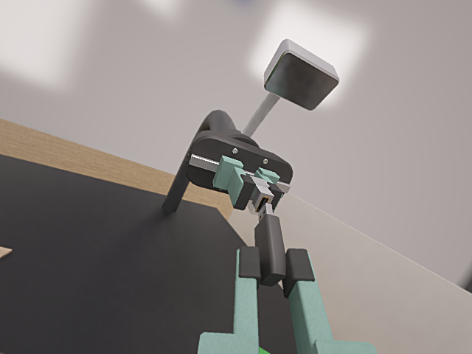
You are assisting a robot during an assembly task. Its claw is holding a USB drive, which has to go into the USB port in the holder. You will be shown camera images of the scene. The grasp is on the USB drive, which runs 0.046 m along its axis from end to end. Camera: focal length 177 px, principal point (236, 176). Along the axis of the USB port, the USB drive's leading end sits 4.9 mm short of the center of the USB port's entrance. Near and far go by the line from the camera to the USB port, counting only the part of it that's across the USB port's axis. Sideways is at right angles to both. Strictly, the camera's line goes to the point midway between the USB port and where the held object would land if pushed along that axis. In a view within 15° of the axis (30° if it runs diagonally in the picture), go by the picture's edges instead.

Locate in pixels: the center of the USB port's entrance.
(262, 205)
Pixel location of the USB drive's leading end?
(264, 208)
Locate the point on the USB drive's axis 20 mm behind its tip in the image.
(267, 234)
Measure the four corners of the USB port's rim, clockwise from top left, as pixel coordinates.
(262, 196), (268, 198), (261, 212), (255, 211)
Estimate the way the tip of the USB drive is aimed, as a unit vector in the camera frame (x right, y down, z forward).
[0.05, -0.63, 0.78]
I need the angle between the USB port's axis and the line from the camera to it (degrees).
36.7
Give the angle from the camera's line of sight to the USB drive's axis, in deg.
49.2
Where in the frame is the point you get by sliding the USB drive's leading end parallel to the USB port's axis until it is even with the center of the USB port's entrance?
(262, 205)
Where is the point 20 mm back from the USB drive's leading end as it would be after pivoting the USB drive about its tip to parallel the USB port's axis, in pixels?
(275, 227)
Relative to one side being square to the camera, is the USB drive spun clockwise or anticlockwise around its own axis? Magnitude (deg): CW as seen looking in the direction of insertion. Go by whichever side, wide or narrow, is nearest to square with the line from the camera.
30.8° clockwise
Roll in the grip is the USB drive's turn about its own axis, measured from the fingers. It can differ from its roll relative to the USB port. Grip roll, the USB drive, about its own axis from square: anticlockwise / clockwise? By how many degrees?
20.9° clockwise
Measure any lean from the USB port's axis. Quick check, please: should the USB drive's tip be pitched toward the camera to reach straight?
No
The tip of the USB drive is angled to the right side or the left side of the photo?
It is angled to the right side.
